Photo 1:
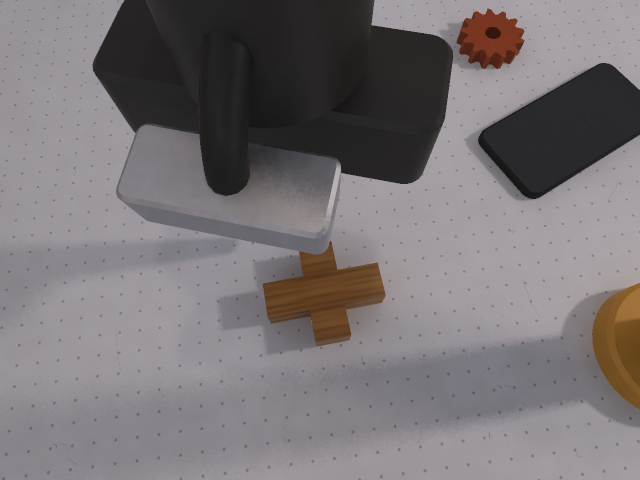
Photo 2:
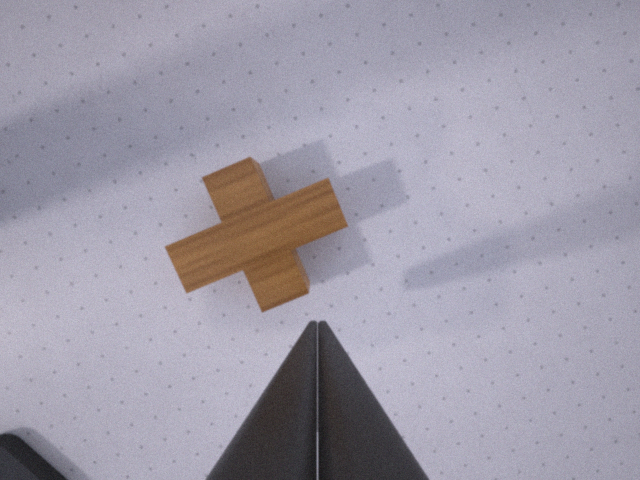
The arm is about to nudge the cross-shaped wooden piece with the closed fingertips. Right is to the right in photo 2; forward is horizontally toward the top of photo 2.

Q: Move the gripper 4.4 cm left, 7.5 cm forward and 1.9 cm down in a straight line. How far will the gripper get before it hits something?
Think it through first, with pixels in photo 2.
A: Path of the gripper's tip: (317, 331) to (223, 162)
Height above the table: 3.2 cm to 1.2 cm
After 4.4 cm, a finger hits the cross-shaped wooden piece at (264, 253).
Answer: About 4.4 cm
